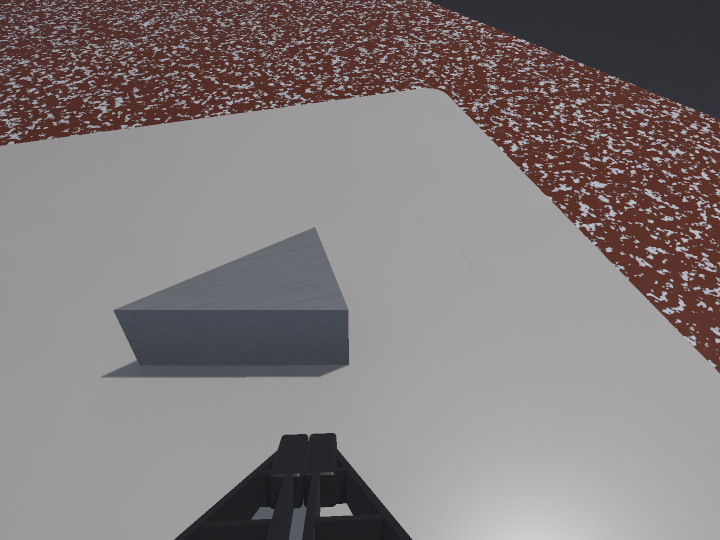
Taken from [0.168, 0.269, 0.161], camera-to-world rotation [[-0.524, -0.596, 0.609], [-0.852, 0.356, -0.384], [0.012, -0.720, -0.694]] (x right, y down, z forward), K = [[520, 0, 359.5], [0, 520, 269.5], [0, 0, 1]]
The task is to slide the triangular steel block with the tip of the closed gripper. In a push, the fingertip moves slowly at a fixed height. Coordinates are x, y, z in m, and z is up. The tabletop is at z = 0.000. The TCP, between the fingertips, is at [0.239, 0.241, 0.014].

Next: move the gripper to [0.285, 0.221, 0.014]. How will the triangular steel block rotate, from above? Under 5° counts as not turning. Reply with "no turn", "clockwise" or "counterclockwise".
counterclockwise
